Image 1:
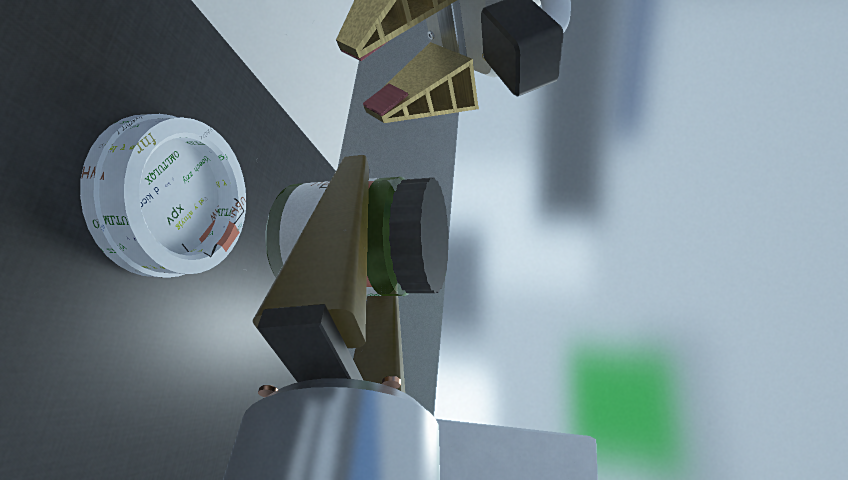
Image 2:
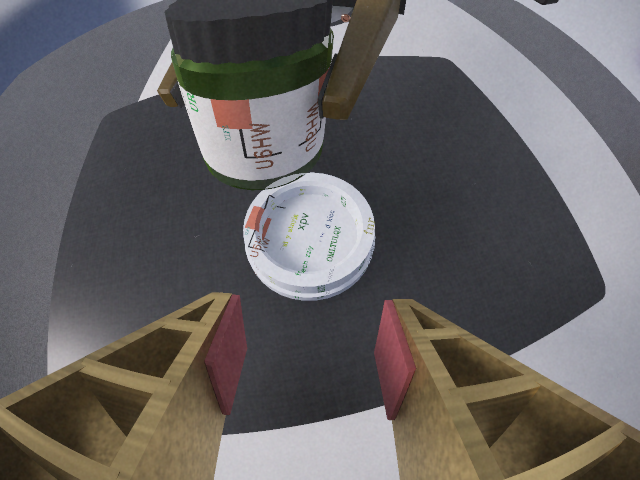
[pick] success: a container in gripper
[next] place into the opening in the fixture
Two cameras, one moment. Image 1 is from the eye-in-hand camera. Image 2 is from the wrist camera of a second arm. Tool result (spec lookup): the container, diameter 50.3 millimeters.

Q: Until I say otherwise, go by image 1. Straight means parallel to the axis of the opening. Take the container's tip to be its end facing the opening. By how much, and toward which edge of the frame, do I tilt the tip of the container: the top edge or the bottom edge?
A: 3° toward the top edge

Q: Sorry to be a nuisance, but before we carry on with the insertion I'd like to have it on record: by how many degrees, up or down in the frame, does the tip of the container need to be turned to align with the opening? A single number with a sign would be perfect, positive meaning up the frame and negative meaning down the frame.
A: +3°

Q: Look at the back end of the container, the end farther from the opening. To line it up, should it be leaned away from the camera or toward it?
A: Away

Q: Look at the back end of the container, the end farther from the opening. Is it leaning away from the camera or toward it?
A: Toward it

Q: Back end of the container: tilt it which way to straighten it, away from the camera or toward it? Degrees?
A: Away from the camera, 3°

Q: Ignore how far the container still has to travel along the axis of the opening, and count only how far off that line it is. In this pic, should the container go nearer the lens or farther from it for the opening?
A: Nearer

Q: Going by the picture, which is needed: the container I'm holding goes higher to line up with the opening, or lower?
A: higher

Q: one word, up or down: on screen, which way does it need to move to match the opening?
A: up

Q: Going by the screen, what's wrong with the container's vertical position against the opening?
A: It's low
